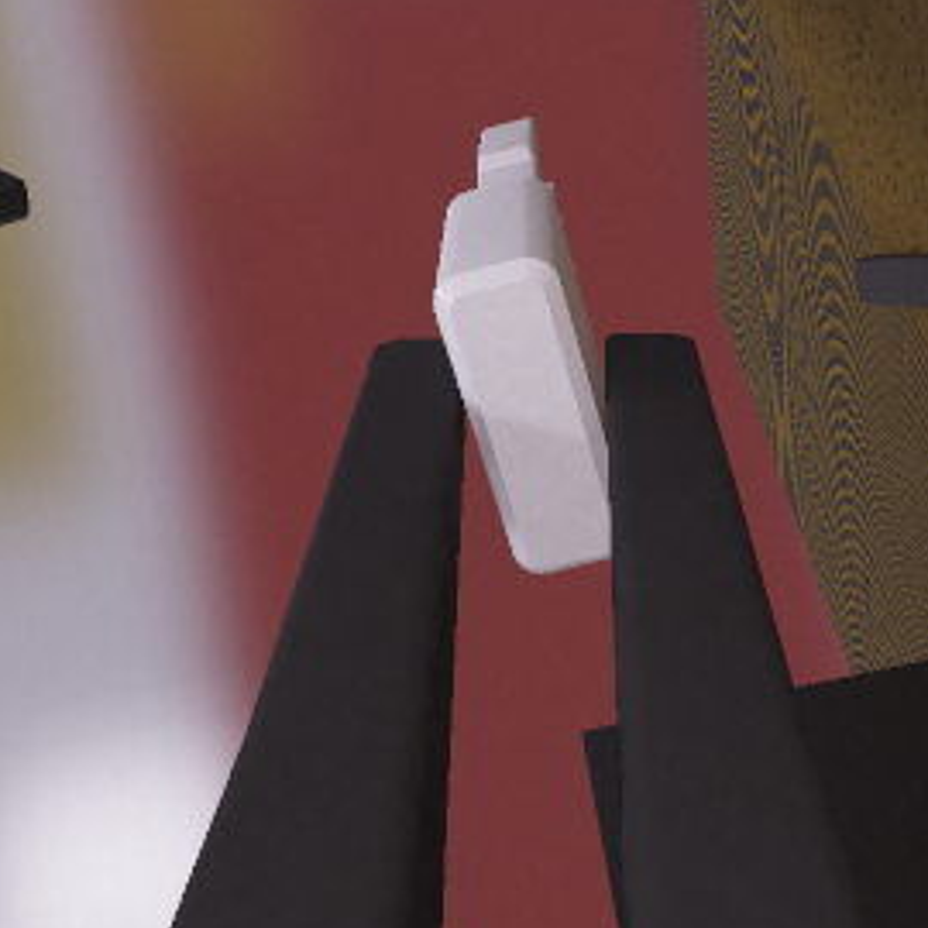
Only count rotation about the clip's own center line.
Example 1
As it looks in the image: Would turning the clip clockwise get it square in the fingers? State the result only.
yes
